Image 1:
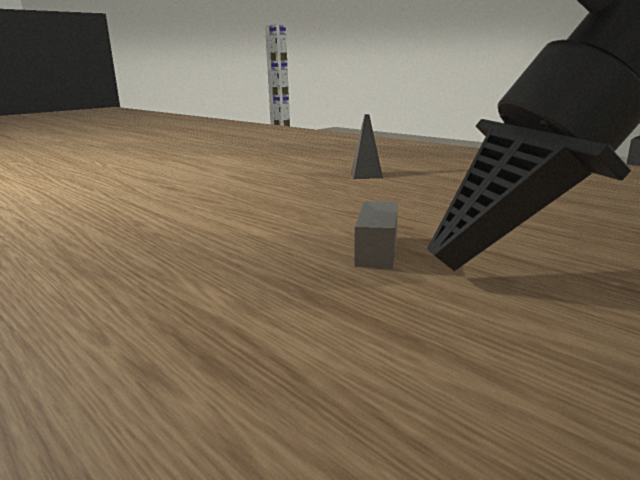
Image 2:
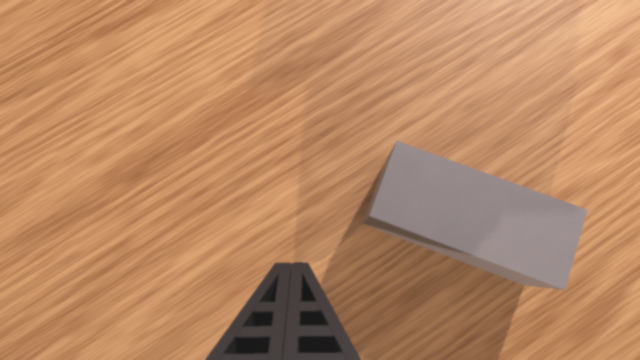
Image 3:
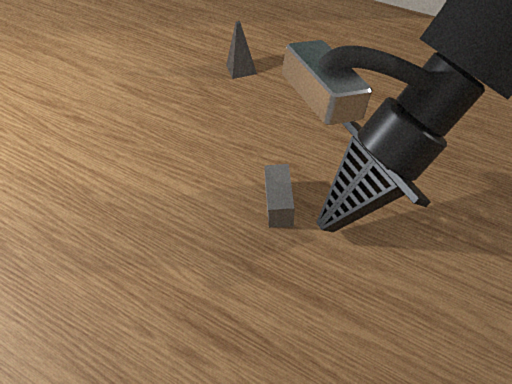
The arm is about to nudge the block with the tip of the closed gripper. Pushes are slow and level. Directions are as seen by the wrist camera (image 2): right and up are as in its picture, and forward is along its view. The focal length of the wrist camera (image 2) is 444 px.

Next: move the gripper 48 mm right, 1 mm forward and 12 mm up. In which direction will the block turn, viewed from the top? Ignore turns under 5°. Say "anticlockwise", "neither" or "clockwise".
neither

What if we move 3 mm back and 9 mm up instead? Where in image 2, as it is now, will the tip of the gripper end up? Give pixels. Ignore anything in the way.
(292, 254)

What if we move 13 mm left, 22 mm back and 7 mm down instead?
(232, 338)

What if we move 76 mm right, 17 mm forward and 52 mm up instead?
(533, 109)
